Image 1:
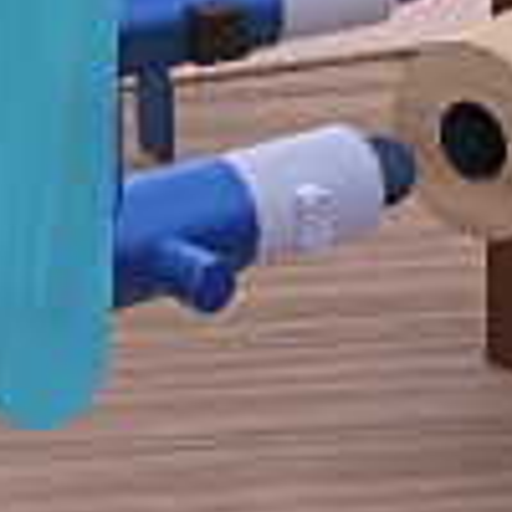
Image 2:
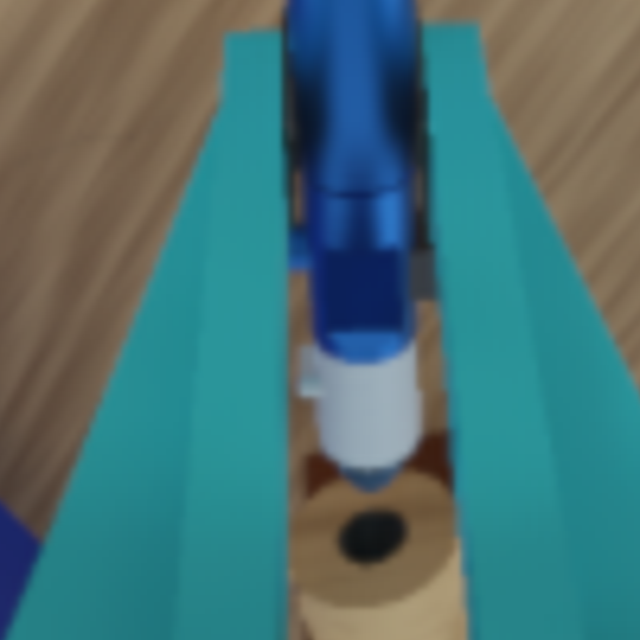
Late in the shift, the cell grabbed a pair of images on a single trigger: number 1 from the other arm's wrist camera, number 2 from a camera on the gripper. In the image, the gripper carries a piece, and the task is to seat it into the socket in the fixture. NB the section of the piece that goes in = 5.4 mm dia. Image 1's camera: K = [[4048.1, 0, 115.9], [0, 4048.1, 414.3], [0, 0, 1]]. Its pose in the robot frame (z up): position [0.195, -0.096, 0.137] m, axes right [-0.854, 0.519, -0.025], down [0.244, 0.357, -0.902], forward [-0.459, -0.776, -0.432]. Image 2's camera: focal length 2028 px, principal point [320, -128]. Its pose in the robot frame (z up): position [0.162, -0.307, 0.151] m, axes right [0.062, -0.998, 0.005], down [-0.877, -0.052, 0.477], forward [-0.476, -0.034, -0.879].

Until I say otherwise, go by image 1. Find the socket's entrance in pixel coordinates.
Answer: [473, 141]

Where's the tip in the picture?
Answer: [399, 166]

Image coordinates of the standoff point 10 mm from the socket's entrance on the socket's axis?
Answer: [388, 181]

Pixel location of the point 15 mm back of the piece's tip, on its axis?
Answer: [238, 211]

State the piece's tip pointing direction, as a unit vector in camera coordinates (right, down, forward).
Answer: [0.80, -0.25, 0.55]

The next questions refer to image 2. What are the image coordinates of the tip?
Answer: [370, 473]

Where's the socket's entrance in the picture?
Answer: [372, 536]

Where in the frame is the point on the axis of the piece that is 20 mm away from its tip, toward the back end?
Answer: [362, 293]

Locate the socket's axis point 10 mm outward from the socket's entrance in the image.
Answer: [346, 451]

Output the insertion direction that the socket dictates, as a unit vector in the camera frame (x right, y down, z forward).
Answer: [0.22, 0.86, 0.47]

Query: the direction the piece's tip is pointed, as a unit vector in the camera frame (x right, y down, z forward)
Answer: [0.04, 0.86, 0.51]

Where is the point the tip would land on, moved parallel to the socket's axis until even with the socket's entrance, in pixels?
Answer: [387, 532]

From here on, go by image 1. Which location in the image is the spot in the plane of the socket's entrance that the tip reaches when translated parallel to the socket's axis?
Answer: [458, 138]

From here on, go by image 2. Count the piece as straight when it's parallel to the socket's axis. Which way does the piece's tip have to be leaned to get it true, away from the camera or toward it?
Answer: Toward

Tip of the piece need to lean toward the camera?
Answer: Yes

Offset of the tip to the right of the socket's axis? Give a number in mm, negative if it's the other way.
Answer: 1

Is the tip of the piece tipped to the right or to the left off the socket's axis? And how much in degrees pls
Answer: Left, 10 degrees

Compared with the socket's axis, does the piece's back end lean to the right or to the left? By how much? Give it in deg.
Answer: Right, 10 degrees
